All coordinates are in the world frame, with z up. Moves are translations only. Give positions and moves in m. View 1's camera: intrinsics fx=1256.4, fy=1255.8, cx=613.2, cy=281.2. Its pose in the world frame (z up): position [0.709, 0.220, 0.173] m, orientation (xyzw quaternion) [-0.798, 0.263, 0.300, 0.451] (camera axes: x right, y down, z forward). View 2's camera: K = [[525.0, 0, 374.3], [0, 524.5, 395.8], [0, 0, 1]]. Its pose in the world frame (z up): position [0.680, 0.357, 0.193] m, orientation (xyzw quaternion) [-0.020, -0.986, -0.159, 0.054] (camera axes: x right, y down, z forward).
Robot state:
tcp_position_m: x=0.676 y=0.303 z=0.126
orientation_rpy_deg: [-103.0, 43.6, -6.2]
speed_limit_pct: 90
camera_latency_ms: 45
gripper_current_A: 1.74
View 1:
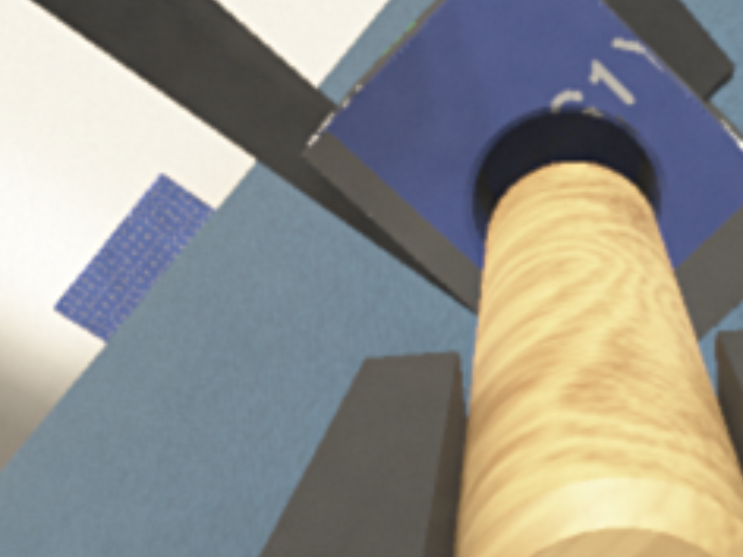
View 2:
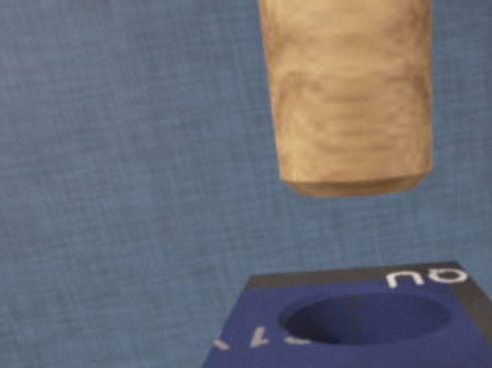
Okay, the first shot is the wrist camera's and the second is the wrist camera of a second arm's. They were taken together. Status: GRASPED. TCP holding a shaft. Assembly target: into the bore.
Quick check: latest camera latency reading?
45 ms
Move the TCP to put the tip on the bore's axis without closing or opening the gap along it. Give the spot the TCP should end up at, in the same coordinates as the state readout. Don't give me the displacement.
x=0.676 y=0.303 z=0.126
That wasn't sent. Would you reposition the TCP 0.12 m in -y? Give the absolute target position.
x=0.676 y=0.183 z=0.126
